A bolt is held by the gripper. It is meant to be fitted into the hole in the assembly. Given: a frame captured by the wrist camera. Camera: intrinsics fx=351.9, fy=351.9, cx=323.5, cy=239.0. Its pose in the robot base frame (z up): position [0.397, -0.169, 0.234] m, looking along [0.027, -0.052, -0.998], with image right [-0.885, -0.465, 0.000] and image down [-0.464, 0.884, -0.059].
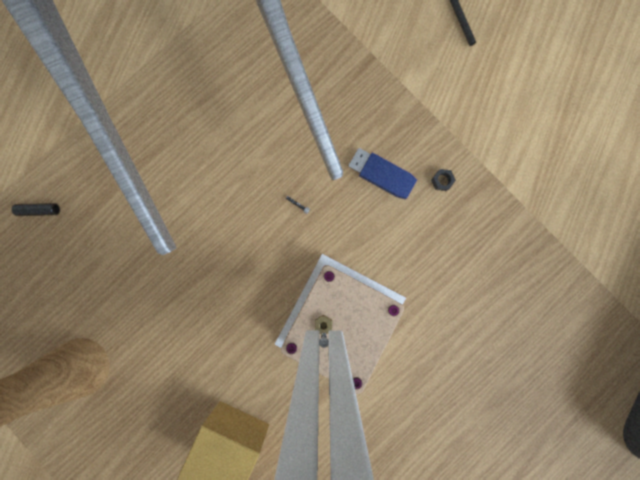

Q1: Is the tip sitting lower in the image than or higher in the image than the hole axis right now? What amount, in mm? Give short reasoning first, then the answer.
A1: Tip at (323, 335), hole at (323, 325)
Gap along the axis ≈ 13.4 mm
Pushed straight in, it lands at (323, 330)
Its miss has a component of 4.5 px down in the image
Scale that way ≈ 1.82 px/mm
Offset = 4.5 / 1.82 = 2.5 mm
Answer: Lower, 2.5 mm

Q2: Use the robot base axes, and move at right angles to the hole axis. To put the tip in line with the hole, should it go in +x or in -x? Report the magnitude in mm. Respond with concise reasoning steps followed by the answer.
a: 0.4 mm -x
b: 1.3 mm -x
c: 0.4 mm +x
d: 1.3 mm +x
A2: Move right ≈ -0.1 mm, along [-0.89, -0.47, 0.00]
Move down in the image ≈ -2.5 mm, along [-0.47, 0.89, 0.00]
x: -0.1 × -0.89 + -2.5 × -0.47 = 1.3 mm
Answer: d

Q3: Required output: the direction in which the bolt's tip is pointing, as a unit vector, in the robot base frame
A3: [0.00, 0.01, -1.00]

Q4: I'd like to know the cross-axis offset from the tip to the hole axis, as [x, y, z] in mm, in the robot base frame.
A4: [1.3, -2.1, 0.0]

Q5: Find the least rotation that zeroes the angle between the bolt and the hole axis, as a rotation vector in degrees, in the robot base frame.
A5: [-1, 0, 0]
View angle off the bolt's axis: 11 degrees
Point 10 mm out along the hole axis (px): (323, 329)
